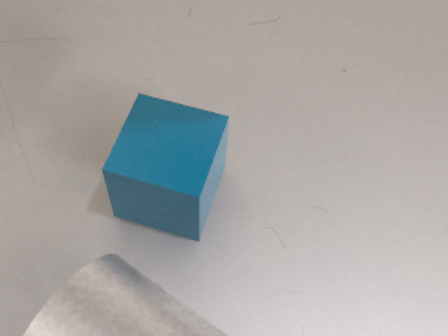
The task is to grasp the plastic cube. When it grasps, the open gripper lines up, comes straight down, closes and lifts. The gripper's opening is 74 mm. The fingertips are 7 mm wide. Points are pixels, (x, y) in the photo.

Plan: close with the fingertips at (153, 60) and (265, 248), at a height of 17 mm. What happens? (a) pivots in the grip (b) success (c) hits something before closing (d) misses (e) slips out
e
